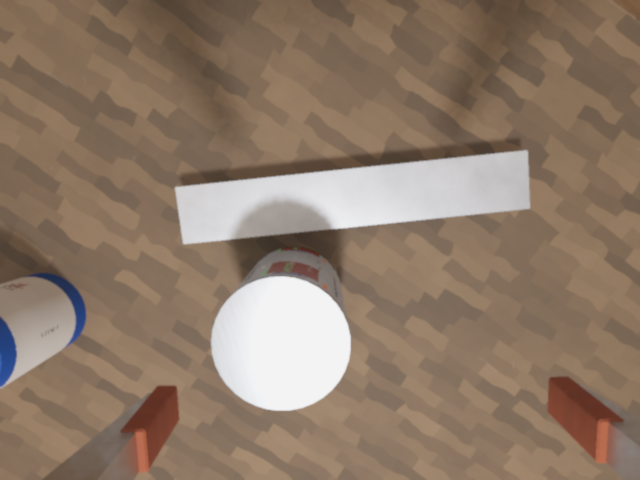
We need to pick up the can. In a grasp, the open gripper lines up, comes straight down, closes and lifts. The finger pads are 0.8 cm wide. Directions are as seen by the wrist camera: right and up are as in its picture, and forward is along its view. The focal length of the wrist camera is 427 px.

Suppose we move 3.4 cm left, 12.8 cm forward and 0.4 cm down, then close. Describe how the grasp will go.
It's held firmly, and lifts cleanly.

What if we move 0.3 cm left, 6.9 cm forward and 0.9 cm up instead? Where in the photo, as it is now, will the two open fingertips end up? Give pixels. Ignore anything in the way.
[221, 326] and [460, 321]

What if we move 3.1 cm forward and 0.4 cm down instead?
[206, 380] and [502, 373]

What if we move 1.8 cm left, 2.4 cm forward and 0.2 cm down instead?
[150, 381] and [460, 374]

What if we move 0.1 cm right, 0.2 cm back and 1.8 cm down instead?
[180, 467] and [554, 460]

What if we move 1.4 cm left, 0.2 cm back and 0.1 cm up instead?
[127, 401] and [503, 393]

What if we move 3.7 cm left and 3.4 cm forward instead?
[109, 368] and [399, 362]

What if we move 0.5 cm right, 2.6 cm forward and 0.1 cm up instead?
[218, 371] and [523, 364]
